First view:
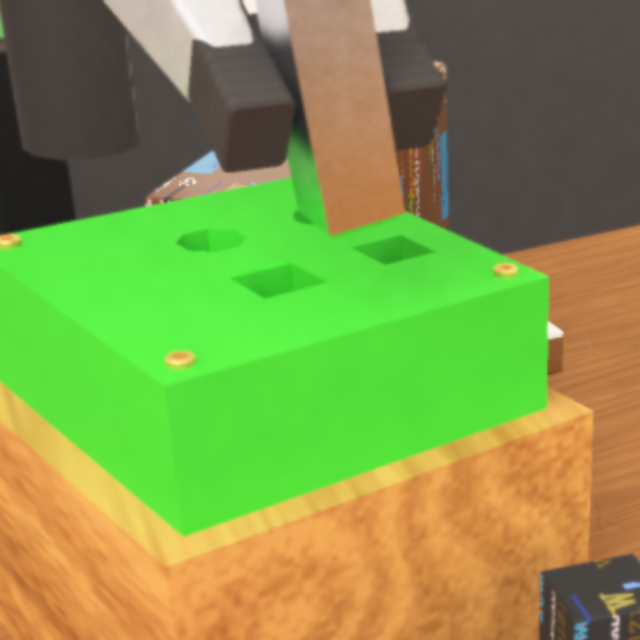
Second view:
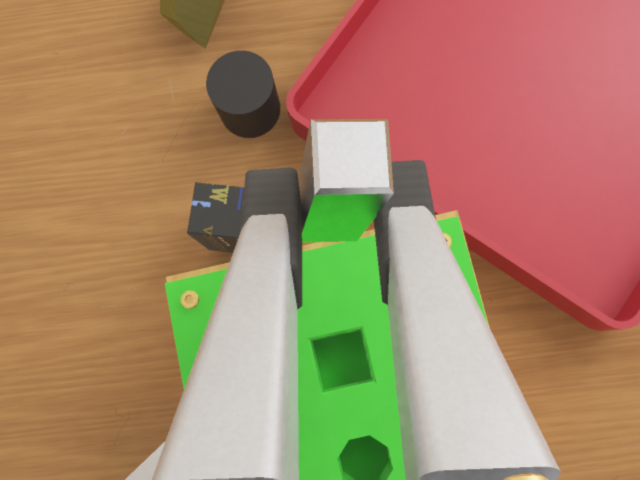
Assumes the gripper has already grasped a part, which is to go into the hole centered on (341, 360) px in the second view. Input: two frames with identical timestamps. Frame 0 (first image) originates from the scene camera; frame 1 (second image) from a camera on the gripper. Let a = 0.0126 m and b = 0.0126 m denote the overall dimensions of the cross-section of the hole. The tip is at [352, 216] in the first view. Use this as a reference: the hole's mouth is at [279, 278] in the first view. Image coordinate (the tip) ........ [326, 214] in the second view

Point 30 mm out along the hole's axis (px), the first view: [265, 106]
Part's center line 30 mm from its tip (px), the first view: [315, 19]
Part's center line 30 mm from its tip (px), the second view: [345, 170]
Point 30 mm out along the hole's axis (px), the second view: [340, 362]
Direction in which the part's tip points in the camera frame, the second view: [-0.09, 0.21, 0.97]
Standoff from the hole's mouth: 20.4 mm
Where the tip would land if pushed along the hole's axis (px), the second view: [328, 232]
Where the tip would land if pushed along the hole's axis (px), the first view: [358, 340]
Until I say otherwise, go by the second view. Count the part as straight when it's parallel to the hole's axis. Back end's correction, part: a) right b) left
b
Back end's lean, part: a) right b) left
a
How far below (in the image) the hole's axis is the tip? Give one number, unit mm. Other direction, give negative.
-30.9
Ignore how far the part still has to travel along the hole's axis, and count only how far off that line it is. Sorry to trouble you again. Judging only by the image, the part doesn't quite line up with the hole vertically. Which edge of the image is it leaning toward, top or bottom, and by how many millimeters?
Top, 30.9 mm
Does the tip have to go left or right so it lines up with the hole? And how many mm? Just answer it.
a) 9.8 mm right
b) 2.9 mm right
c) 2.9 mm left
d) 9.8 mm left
b
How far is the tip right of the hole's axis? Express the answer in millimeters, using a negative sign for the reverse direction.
-2.9
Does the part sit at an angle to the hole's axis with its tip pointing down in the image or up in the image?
Down
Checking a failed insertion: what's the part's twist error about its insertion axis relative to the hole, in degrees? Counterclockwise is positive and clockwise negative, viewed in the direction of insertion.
-9.9°
